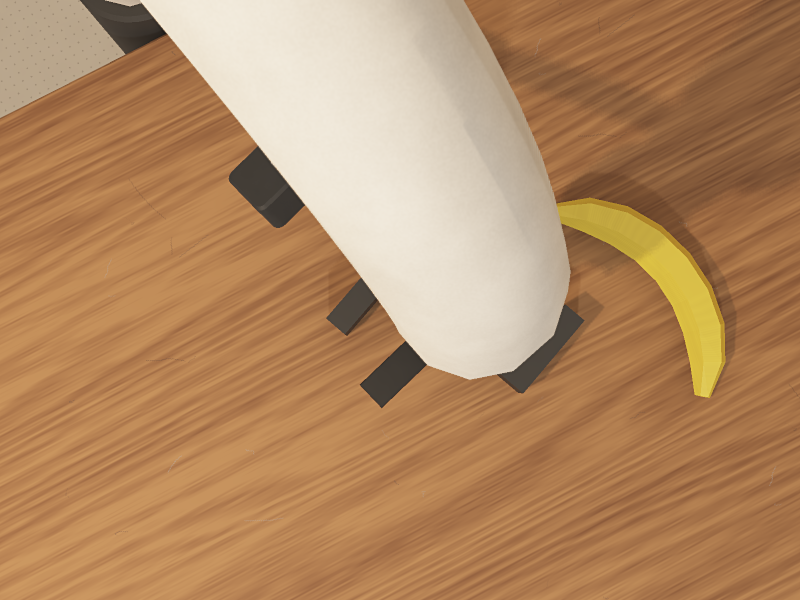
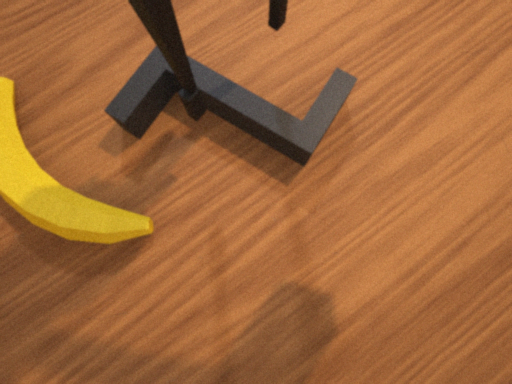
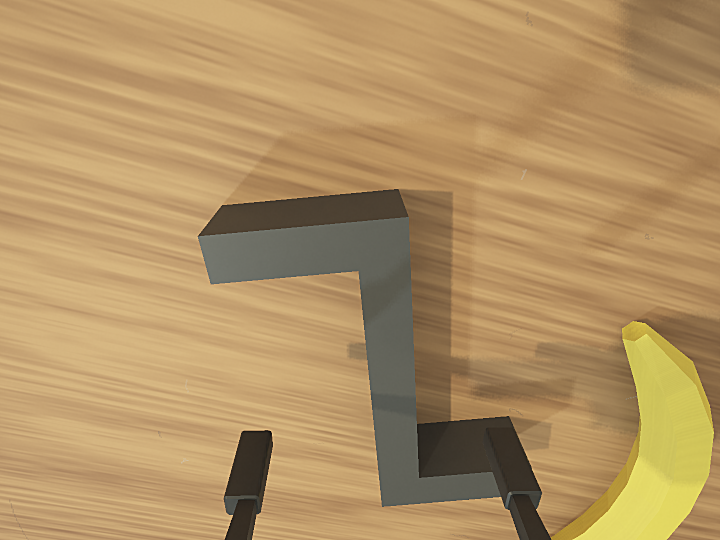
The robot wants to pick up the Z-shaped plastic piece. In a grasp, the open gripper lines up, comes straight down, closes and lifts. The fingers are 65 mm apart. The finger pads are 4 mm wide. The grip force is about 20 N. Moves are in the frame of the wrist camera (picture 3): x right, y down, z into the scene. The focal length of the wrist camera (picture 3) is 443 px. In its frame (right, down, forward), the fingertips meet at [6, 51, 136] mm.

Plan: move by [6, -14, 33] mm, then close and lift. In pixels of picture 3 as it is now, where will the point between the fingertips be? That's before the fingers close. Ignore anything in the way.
[391, 366]

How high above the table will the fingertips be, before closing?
16 mm

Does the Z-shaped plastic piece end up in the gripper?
Yes.
